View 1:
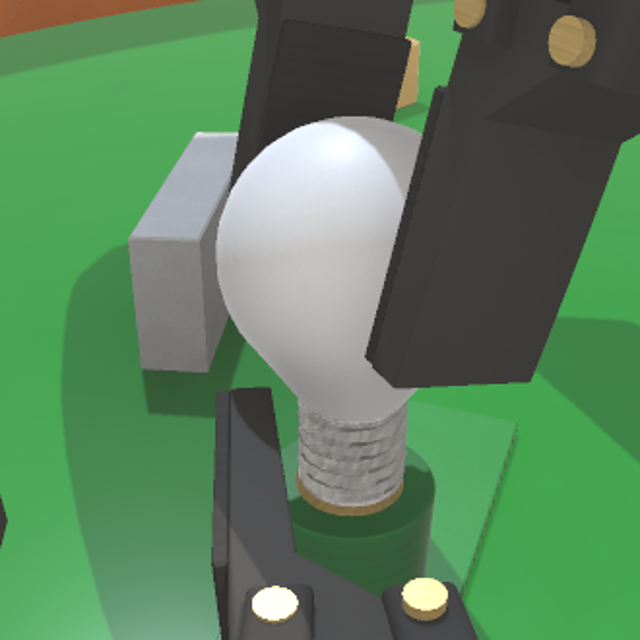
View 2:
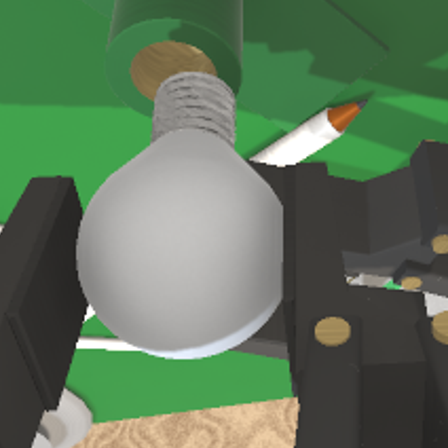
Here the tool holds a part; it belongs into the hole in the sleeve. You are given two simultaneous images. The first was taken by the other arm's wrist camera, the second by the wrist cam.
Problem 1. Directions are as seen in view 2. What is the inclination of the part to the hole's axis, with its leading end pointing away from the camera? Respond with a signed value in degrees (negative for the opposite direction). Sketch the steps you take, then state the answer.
If it were straight, the part would be seen about 43° from end-on
It's seen about 44° from end-on
Its rear end leans 44 - 43 = 1° farther from the camera, so its leading end points closer to the camera
Final answer: -1

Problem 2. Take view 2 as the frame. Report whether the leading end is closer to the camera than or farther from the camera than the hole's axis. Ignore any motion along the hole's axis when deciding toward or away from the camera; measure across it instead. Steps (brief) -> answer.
View 2: leading end at [195, 99], hole at [173, 75]
View 1: leading end at [351, 474], hole at [349, 480]
Let g be the gap along the axis, d the offset away from view 2's camera, and s the offset to the right in view 2
s ≈ 4.9 mm
In view 2 it looks 4.4 mm out along the axis: 0.66 g + 0.75 d - 0.02 s = 4.4
In view 1 it looks 1.0 mm out along the axis: 0.77 g - 0.18 d - 0.61 s = 1.0
Solving: g = 5.5 mm, d = 1.2 mm
Final answer: Farther

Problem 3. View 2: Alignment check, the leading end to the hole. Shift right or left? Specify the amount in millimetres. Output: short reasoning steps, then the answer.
Leading end at [195, 99], hole at [173, 75]
Gap along the axis ≈ 5.4 mm
Pushed straight in, it lands at [196, 82]
Its miss has a component of 23.5 px right
Scale that way ≈ 4.81 px/mm
Offset = 23.5 / 4.81 = 4.9 mm
Final answer: Left, 4.9 mm
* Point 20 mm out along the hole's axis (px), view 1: [353, 380]
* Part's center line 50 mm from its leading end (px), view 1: [355, 179]
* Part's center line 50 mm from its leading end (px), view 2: [184, 305]
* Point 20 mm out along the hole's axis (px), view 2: [167, 143]
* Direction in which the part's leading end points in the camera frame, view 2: [-0.08, -0.79, 0.61]
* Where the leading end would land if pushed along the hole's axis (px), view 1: [350, 500]
